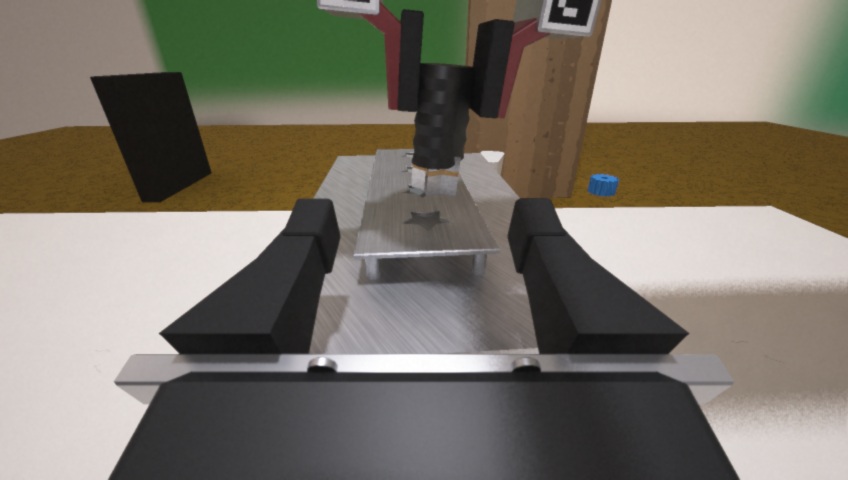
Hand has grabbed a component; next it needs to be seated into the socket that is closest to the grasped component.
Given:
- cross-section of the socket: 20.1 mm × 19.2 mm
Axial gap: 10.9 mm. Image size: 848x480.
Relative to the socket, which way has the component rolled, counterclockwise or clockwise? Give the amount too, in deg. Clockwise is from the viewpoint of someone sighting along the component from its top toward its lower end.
clockwise, 27.2°

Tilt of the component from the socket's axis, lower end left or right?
left

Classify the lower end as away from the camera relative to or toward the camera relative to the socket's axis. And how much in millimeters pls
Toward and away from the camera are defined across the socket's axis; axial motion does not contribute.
away, 5.0 mm

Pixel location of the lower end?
(435,189)

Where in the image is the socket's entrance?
(426,218)

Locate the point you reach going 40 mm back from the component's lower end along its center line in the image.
(447,81)

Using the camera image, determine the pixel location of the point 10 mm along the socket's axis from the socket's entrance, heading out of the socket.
(426,195)

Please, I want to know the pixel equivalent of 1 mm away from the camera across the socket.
1.0

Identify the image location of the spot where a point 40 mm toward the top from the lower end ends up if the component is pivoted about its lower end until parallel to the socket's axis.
(436,80)

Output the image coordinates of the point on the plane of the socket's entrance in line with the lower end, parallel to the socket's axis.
(435,214)

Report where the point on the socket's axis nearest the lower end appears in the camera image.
(426,193)
